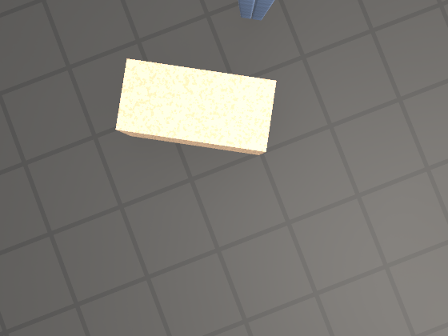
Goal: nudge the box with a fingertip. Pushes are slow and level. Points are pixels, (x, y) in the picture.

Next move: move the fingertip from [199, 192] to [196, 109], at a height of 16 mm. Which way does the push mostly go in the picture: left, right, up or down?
up

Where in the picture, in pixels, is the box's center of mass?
[197, 110]

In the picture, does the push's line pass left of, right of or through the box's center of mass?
Through it

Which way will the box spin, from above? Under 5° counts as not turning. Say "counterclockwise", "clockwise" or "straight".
straight
